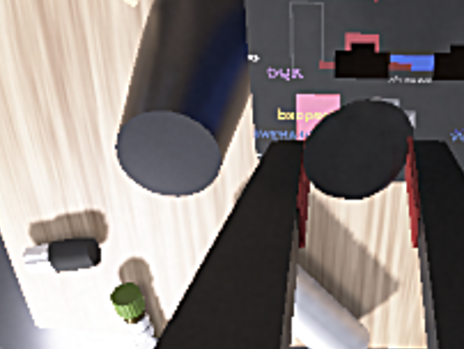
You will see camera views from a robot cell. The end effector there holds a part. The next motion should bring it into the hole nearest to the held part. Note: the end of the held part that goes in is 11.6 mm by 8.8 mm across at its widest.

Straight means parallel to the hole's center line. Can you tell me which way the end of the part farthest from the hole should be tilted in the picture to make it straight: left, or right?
Right

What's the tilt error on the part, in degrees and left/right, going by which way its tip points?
10° right

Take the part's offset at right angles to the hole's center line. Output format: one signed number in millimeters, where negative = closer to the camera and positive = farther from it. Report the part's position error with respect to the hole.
2.9

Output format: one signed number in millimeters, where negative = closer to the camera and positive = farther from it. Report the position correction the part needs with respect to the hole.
-2.9

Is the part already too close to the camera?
No

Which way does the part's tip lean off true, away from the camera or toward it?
Away

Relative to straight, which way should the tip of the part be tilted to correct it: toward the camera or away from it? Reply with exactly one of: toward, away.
toward

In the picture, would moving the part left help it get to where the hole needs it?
Yes
